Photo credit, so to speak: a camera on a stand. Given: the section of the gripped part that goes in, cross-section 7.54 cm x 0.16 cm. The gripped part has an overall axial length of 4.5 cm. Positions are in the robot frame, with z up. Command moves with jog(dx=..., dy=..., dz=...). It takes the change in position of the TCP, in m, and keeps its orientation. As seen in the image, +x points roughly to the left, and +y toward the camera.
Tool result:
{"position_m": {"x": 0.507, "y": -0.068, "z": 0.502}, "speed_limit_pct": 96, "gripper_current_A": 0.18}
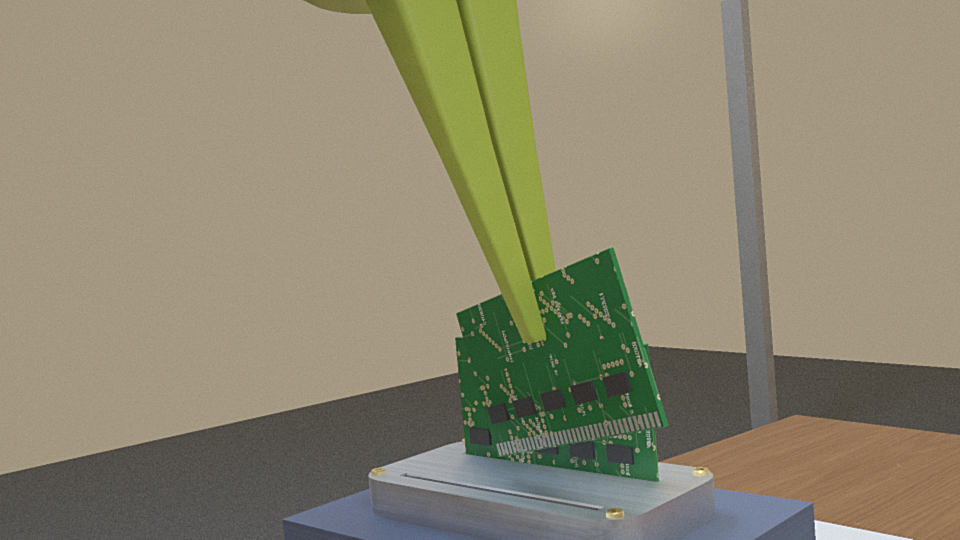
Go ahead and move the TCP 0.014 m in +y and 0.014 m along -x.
jog(dx=-0.014, dy=0.014, dz=0.000)

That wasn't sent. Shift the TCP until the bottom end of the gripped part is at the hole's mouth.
jog(dx=0.023, dy=-0.019, dz=-0.016)
